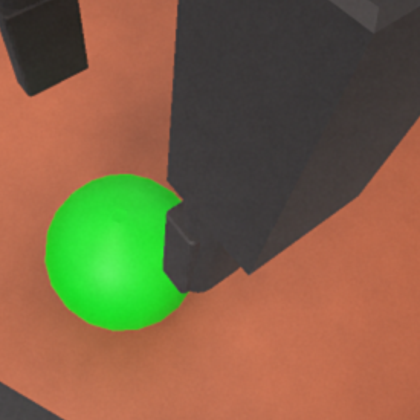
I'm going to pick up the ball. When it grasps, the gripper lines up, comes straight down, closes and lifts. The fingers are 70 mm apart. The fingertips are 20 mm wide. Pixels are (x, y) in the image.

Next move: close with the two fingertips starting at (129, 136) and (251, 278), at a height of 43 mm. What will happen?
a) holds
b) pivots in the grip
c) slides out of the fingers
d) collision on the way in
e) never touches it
c
